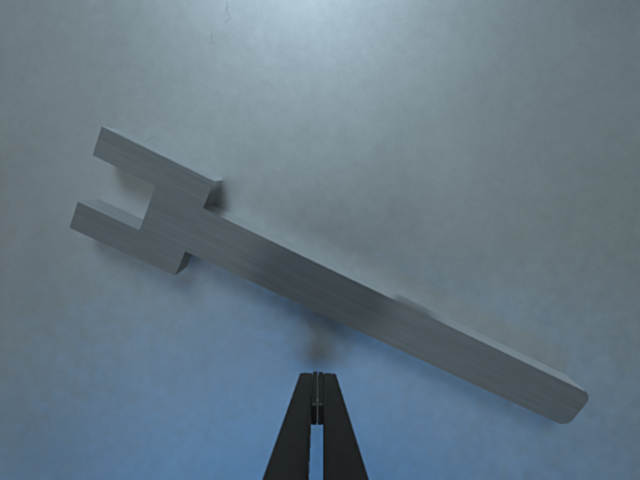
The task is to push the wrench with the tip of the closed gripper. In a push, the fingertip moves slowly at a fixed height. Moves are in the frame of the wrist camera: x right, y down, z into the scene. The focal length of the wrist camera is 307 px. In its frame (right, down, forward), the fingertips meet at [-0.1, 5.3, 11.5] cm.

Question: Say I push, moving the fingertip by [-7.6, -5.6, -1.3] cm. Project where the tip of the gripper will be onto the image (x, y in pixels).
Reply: [90, 228]

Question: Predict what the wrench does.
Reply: It slides along with almost no turn.

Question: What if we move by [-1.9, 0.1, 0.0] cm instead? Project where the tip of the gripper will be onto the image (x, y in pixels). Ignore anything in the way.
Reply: [266, 384]

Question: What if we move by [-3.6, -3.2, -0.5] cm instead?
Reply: [217, 298]

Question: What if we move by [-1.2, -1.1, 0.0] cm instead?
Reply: [286, 351]
